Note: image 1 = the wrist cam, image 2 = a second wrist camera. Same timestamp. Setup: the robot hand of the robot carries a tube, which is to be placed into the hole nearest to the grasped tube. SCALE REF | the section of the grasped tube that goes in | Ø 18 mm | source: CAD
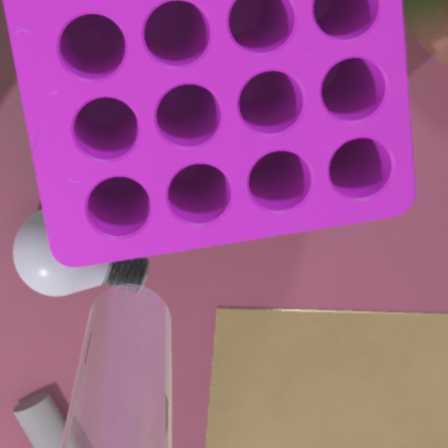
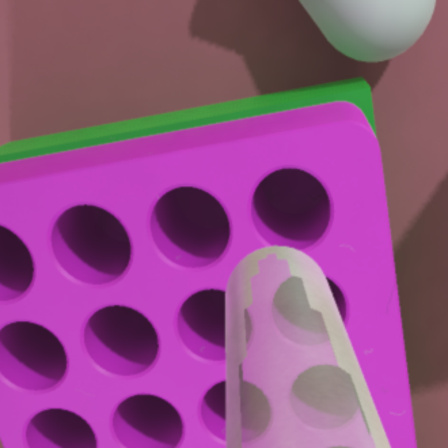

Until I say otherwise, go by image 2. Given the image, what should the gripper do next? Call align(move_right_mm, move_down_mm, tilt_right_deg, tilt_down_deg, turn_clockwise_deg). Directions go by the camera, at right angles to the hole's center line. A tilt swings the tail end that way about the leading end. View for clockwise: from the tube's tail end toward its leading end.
align(0.8, -0.4, -5, 0, 0)
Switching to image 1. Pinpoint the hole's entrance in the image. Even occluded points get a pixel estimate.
(119, 207)
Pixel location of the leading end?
(130, 319)
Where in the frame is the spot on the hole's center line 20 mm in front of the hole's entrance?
(120, 233)
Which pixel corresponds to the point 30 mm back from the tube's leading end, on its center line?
(120, 407)
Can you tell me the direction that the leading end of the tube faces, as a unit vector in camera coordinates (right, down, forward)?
[0.06, -0.21, 0.98]
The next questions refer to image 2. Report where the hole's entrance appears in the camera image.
(290, 211)
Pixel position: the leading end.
(277, 297)
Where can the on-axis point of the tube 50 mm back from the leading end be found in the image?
(301, 423)
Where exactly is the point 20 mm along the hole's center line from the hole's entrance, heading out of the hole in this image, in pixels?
(288, 230)
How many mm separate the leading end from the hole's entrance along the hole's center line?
68 mm
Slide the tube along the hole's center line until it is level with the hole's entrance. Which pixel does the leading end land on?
(287, 213)
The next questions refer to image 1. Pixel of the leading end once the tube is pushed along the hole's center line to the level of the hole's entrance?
(121, 206)
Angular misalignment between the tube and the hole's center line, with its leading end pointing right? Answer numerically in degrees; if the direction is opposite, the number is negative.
+5
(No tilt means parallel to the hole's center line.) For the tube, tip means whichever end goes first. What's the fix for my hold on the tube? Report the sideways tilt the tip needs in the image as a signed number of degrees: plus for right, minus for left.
-5°
